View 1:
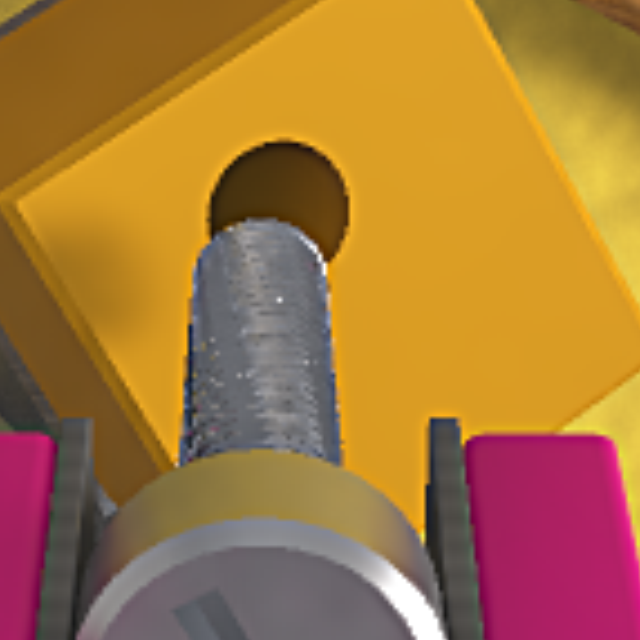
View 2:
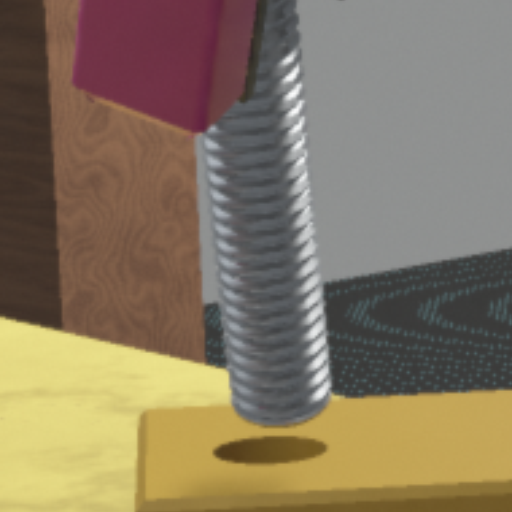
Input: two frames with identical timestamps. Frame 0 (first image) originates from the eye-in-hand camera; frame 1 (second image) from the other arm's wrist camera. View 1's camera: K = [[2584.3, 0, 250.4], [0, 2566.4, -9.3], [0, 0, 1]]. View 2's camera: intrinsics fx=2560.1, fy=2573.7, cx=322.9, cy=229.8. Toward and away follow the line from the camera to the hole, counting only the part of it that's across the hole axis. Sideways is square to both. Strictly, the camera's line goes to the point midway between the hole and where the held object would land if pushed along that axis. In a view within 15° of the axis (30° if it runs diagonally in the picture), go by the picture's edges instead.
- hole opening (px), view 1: [279, 215]
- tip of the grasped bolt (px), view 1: [260, 280]
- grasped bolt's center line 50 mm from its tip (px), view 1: [259, 594]
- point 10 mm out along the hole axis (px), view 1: [329, 239]
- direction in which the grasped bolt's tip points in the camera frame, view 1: [0.00, -0.23, 0.97]
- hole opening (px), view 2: [270, 449]
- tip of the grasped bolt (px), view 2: [281, 401]
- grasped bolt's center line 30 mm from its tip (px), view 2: [253, 126]
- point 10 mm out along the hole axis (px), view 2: [266, 349]
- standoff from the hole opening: 0.60 cm
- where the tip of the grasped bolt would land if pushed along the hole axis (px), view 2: [284, 461]
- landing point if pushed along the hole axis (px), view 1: [231, 265]
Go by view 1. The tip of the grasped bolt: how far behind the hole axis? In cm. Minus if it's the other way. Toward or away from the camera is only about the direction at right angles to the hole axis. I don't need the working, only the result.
-0.15
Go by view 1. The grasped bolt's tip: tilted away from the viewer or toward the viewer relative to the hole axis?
away
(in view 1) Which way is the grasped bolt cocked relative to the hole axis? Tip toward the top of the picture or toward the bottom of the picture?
up
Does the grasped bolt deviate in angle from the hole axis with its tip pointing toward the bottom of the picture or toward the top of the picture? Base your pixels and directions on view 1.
up
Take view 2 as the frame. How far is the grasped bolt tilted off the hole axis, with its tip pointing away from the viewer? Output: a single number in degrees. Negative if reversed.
+22
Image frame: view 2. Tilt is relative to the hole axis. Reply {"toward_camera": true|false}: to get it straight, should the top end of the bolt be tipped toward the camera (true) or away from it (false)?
{"toward_camera": false}
